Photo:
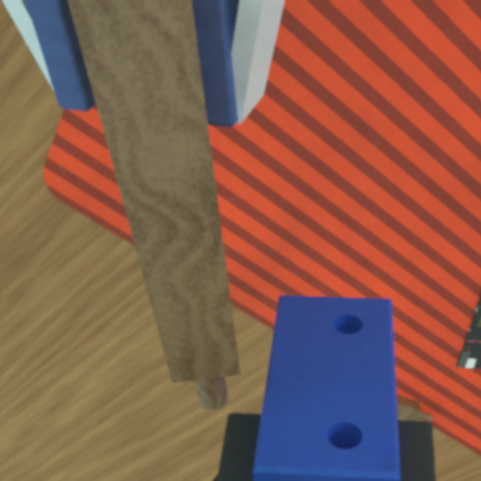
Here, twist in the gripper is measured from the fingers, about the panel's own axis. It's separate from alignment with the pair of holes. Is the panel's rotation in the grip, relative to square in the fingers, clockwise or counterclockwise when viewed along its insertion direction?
Counterclockwise
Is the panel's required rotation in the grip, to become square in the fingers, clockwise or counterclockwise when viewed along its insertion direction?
Clockwise
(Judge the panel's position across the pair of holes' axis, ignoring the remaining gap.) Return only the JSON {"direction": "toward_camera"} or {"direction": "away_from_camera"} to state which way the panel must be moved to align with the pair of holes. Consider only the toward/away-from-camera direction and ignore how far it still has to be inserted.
{"direction": "toward_camera"}
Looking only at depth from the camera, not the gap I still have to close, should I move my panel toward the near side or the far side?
Toward the near side.
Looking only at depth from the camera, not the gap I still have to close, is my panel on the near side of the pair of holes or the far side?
It's on the far side.
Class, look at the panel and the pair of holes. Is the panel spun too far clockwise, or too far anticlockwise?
anticlockwise
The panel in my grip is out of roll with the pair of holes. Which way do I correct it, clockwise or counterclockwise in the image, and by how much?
Clockwise, by 13°.
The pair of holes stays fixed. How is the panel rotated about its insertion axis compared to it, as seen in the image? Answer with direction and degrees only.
counterclockwise 13 degrees
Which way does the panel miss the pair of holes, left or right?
left
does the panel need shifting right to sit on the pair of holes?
yes
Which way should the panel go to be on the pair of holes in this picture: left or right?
right
